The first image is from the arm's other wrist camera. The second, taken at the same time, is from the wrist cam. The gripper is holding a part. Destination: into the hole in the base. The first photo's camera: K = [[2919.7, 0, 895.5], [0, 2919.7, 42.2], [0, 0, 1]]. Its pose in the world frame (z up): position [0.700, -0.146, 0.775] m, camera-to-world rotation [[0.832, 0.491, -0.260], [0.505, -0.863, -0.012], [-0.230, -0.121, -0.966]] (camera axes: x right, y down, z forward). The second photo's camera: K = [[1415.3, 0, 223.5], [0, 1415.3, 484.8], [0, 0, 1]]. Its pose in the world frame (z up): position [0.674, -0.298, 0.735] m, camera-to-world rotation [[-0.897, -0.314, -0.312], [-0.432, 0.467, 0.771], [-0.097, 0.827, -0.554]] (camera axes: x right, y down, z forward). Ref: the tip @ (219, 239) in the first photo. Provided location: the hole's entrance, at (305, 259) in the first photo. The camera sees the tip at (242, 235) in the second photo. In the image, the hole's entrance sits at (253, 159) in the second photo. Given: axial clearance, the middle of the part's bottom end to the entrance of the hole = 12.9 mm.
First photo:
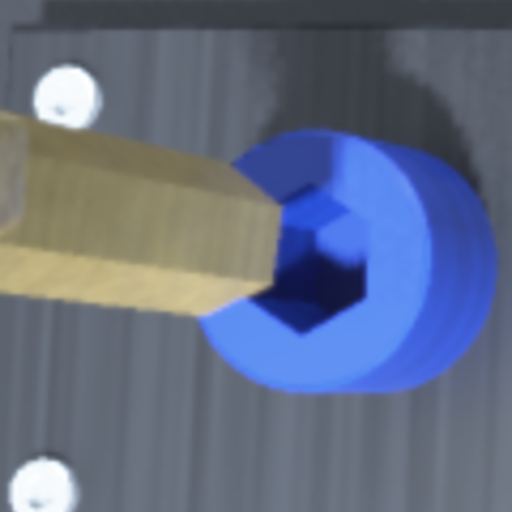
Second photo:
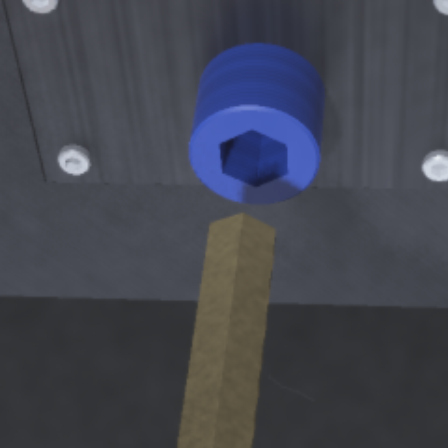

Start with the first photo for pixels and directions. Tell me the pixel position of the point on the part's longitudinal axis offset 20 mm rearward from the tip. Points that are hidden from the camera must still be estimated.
(53, 210)
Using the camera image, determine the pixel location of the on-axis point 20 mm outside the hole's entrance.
(158, 242)
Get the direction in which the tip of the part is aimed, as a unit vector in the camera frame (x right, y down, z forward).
[0.22, 0.14, 0.96]
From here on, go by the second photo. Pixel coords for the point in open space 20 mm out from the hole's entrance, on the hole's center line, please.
(239, 275)
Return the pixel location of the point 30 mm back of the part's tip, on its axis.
(217, 435)
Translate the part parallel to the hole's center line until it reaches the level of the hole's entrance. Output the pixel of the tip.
(251, 162)
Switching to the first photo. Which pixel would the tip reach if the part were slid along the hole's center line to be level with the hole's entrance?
(310, 251)
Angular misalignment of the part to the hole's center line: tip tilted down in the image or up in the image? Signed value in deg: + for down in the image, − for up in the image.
1
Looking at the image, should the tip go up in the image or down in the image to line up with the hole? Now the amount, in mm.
down, 0.6 mm
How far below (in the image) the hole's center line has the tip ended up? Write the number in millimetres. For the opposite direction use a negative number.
-0.6
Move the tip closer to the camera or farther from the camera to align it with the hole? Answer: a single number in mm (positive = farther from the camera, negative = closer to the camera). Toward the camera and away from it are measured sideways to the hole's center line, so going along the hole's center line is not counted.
0.3
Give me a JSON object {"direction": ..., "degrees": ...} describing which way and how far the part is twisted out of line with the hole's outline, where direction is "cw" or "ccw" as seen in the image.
{"direction": "cw", "degrees": 5}
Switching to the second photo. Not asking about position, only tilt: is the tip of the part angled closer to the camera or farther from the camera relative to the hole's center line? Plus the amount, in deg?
closer, 1°
